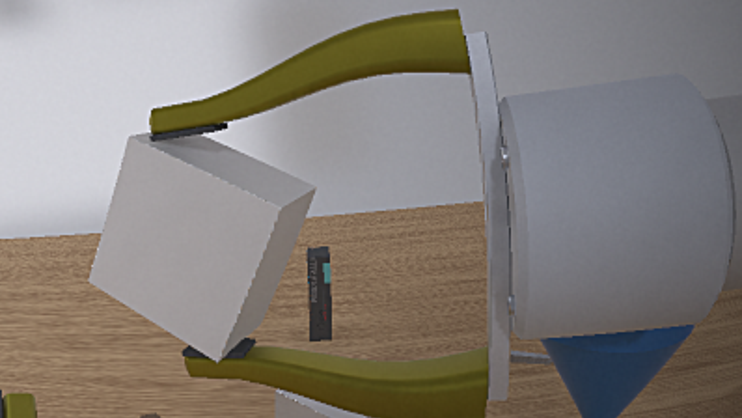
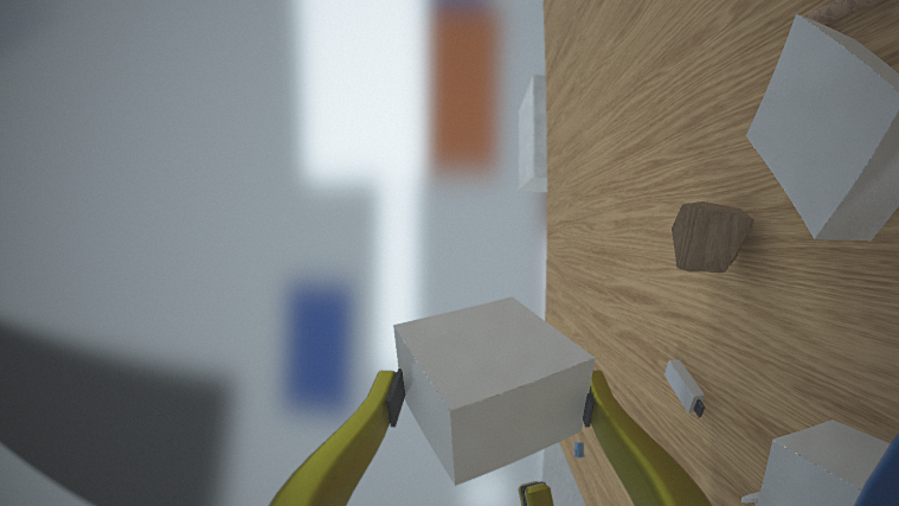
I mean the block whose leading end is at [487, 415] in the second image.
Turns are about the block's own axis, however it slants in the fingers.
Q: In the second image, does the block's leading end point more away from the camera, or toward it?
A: Away
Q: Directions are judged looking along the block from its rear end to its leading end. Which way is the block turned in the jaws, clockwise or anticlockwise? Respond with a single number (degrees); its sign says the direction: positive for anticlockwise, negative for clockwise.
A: 29
